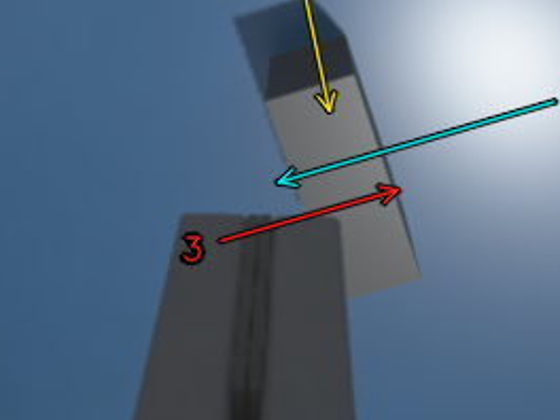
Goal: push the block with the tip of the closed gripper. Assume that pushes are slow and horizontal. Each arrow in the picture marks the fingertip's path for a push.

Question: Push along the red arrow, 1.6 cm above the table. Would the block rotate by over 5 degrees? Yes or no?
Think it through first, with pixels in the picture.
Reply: The push goes from (220, 240) to (397, 190).
In the picture, it goes mostly right.
The center of mass is at (341, 162). Projected to the push's height, it's at (342, 167).
The push's line passes below the center of mass.
Pushing right, below the center of mass, turns it counterclockwise.
Answer: Yes
